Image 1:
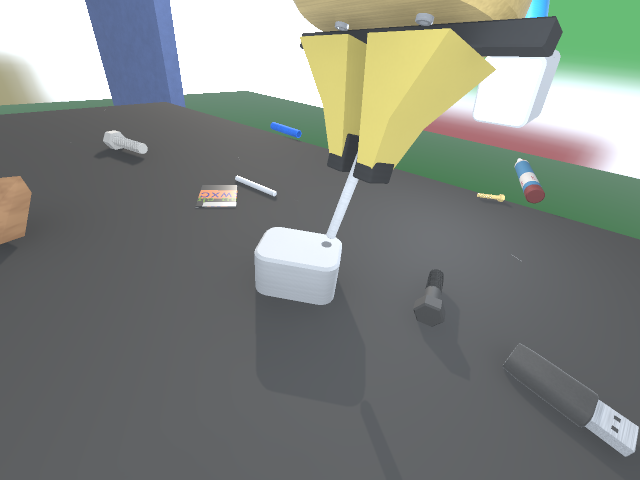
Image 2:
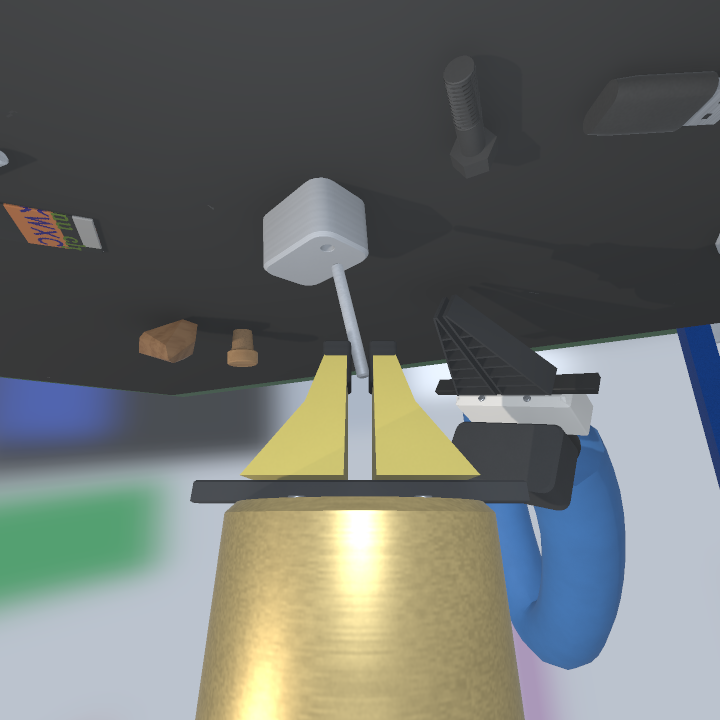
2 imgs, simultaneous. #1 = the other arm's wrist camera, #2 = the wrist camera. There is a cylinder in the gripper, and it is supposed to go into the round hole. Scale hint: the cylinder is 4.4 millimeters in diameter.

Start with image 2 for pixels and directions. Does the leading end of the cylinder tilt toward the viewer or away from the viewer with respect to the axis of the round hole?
Away
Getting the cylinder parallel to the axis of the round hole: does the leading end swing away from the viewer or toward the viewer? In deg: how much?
Toward, 6.4 degrees
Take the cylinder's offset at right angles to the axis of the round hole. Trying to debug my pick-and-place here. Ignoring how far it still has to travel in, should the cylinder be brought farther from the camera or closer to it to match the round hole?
Closer
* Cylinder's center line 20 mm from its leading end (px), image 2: [348, 312]
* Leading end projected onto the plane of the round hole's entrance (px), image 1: [328, 248]
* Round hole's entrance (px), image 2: [327, 248]
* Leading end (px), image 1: [330, 236]
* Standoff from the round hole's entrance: 7 mm
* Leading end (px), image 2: [336, 265]
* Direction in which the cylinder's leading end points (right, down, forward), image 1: [-0.28, 0.77, 0.57]
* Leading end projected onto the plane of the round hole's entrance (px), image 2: [335, 249]
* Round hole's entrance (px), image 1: [326, 244]
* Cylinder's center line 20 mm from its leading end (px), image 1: [343, 202]
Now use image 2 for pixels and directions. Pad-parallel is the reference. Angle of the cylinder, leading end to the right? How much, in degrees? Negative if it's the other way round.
-13.0
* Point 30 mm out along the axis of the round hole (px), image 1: [334, 189]
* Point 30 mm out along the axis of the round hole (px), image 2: [331, 324]
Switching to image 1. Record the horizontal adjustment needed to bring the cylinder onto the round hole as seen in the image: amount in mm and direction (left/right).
1 mm left
